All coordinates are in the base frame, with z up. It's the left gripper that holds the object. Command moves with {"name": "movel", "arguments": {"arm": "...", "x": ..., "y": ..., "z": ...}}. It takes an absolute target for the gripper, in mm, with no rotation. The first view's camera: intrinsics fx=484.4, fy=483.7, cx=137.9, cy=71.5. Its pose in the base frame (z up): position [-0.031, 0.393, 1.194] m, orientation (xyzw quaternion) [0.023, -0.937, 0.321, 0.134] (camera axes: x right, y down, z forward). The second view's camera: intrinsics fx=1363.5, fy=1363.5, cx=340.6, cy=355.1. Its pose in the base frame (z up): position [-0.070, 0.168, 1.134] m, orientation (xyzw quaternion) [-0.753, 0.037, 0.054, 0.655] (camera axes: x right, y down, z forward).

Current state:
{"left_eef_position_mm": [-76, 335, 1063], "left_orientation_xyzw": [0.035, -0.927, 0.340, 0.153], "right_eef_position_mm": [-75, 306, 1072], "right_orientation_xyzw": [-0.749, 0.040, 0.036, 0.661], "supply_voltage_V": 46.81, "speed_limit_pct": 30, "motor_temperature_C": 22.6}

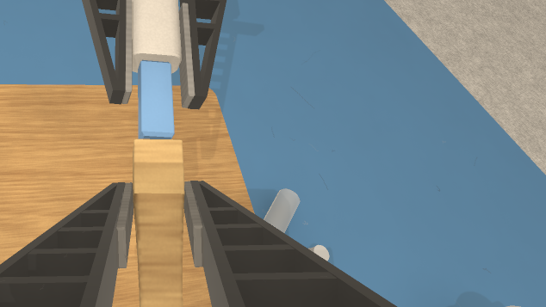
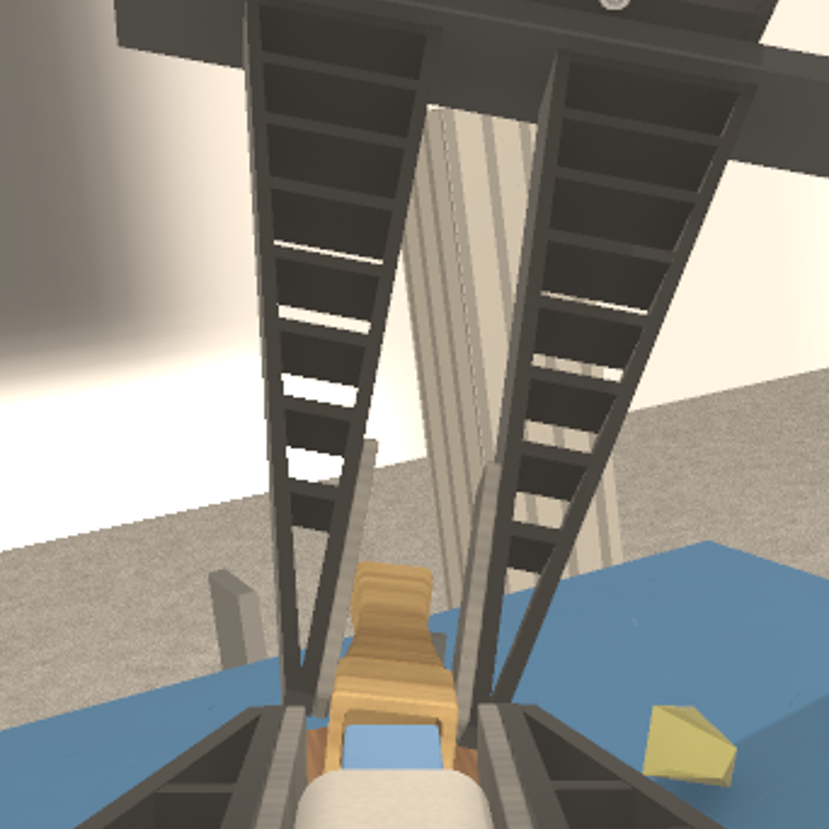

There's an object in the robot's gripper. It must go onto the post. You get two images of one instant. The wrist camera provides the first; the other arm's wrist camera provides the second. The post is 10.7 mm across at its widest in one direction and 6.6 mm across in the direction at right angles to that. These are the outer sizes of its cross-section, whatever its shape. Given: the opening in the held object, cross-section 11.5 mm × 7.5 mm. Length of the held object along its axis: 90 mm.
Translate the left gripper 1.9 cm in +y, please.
{"name": "movel", "arguments": {"arm": "left", "x": -76, "y": 354, "z": 1063}}
